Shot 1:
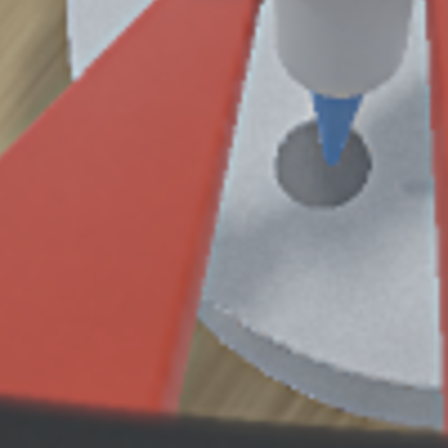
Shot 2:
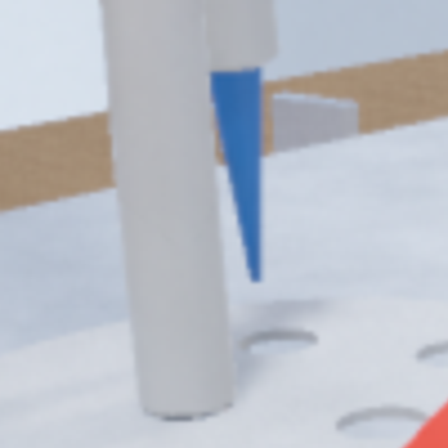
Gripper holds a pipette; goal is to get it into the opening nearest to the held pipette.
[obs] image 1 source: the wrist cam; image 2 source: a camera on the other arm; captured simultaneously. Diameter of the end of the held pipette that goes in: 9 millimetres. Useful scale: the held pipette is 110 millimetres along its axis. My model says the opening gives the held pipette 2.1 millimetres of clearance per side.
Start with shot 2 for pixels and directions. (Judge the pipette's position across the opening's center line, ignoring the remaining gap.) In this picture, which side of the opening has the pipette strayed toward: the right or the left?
It has strayed toward the left.
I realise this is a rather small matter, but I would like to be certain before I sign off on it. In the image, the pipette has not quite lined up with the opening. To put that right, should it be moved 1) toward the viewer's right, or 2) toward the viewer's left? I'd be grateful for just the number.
1
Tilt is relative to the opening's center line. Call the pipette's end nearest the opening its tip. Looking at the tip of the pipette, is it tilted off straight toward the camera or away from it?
Away
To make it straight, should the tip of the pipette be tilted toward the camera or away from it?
The tip should be tilted 5° toward the camera.
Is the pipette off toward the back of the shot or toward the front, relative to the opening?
Toward the back
